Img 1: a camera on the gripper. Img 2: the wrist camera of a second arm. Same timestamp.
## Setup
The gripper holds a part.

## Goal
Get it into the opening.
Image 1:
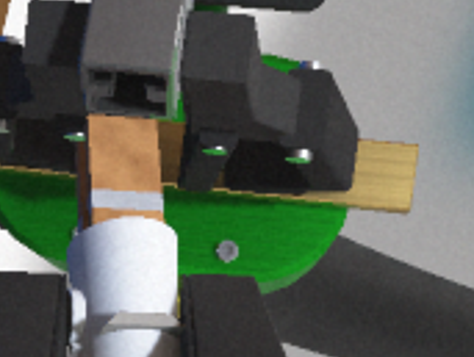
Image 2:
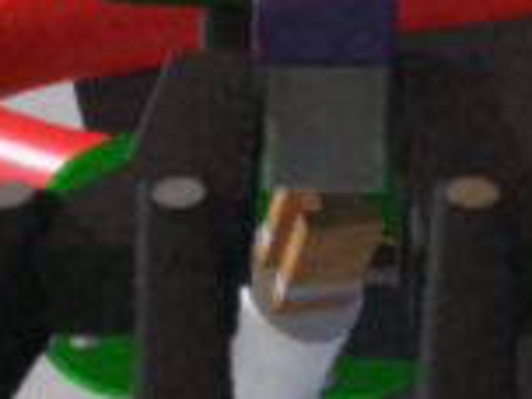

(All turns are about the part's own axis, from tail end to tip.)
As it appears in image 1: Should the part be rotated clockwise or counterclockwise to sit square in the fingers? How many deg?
13° counterclockwise
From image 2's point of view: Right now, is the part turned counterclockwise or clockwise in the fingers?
Counterclockwise
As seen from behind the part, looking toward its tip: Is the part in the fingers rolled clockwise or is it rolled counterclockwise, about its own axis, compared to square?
Clockwise
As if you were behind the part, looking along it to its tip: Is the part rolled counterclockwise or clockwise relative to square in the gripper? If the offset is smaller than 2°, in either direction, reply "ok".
Clockwise
